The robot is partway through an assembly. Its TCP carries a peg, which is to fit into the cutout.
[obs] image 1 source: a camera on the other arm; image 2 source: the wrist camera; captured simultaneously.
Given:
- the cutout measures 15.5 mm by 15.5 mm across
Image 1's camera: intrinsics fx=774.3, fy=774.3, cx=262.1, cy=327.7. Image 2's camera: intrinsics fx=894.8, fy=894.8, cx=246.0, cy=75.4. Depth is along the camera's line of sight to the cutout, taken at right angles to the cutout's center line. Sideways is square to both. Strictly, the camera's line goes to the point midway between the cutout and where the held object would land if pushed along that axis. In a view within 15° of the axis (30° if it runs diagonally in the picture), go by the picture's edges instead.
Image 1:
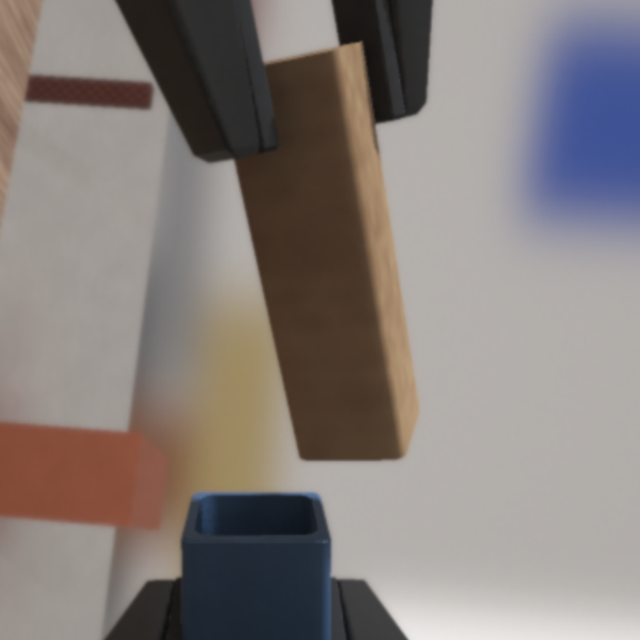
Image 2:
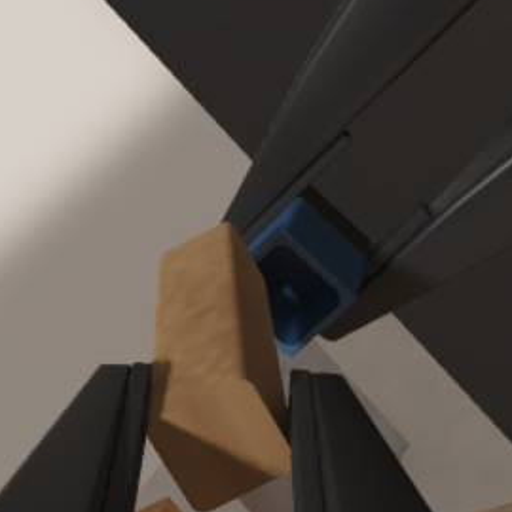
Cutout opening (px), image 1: (256, 513)
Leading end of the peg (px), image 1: (360, 432)
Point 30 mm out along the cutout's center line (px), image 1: (256, 286)
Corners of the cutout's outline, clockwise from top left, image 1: (201, 494), (310, 494), (319, 535), (192, 535)
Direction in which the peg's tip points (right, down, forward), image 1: [0.21, 0.92, 0.33]
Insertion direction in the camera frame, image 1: [0.00, 0.99, 0.11]
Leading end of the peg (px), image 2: (212, 271)
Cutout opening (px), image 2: (285, 295)
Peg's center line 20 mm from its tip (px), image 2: (216, 330)
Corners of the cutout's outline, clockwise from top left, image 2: (226, 292), (281, 239), (346, 299), (288, 350)
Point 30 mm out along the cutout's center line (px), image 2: (242, 393)
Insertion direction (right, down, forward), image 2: [0.25, -0.25, 0.93]
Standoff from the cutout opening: 11.0 mm
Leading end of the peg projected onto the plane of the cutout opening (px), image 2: (230, 243)
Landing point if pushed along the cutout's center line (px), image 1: (359, 513)
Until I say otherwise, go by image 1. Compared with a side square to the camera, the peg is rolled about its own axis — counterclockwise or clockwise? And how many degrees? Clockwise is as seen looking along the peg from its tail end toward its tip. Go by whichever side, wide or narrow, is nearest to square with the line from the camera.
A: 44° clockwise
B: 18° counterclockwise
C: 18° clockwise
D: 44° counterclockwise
C
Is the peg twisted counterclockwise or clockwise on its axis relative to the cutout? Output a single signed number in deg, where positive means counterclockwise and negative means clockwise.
-21
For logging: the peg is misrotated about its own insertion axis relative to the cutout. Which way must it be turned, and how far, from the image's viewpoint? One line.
counterclockwise 21 degrees
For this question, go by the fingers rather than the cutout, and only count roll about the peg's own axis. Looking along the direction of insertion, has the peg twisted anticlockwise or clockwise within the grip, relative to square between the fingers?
anticlockwise
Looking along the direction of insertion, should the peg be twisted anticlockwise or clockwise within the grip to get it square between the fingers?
clockwise
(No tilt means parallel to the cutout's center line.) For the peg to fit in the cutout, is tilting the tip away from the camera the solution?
No
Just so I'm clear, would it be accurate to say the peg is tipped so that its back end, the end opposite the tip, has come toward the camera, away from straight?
Yes
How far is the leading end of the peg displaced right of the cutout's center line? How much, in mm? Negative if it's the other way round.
13.7
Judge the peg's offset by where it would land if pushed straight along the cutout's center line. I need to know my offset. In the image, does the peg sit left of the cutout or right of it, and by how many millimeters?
Right of it, 13.7 mm
